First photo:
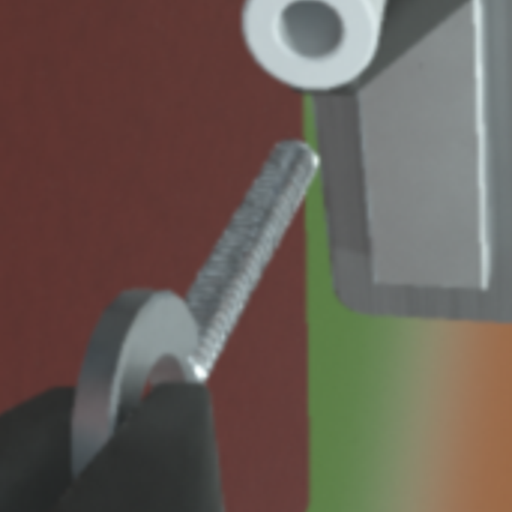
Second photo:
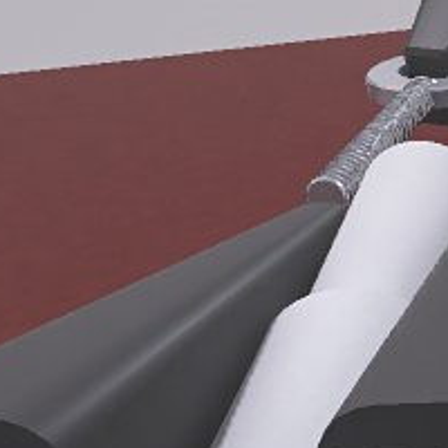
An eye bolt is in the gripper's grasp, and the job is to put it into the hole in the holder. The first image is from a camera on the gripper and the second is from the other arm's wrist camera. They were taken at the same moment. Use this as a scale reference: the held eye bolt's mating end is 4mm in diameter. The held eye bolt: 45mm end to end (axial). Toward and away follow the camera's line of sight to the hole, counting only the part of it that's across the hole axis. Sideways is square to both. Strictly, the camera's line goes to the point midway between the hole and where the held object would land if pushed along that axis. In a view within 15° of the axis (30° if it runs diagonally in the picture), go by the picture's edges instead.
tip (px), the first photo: x=295, y=159
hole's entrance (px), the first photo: x=309, y=30
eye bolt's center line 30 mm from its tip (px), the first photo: x=180, y=363
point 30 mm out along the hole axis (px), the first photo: x=249, y=251
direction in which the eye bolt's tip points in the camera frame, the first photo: [0.18, -0.57, 0.80]
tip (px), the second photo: x=325, y=198
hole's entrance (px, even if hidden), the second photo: x=426, y=194
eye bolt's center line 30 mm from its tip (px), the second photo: x=420, y=95
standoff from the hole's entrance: 3 mm
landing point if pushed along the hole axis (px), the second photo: x=317, y=215
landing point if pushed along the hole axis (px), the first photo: x=300, y=140

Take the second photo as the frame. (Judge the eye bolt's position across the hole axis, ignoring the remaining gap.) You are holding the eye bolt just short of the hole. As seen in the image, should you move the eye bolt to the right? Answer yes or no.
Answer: Yes

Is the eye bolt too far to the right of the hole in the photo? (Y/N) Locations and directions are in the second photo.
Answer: N

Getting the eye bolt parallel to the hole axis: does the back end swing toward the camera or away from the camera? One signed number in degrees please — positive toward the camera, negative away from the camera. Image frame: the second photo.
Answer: 3

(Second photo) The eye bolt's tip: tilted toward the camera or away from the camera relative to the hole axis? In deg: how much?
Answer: toward, 3 deg

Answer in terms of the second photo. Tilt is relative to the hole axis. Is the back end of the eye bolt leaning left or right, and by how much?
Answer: Right, 8°

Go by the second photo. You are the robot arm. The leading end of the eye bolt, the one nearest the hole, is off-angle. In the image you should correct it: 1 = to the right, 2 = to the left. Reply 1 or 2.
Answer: 1

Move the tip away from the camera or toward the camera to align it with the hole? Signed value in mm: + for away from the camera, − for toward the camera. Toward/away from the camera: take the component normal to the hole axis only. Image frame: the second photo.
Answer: -6

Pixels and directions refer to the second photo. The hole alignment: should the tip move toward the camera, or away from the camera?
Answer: toward
